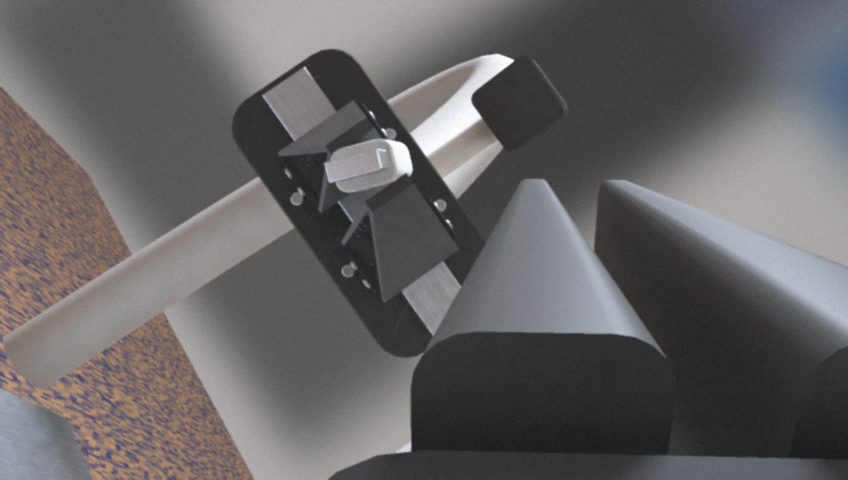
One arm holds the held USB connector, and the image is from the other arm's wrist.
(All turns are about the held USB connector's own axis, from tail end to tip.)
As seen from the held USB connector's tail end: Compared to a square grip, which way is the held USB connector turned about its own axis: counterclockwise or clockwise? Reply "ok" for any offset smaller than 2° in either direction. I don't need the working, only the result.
Counterclockwise

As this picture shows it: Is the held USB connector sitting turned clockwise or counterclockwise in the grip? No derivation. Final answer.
Clockwise

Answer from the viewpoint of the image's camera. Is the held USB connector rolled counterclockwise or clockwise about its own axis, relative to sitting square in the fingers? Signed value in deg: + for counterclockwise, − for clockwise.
-21

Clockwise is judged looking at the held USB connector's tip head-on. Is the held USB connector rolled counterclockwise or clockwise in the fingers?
Clockwise
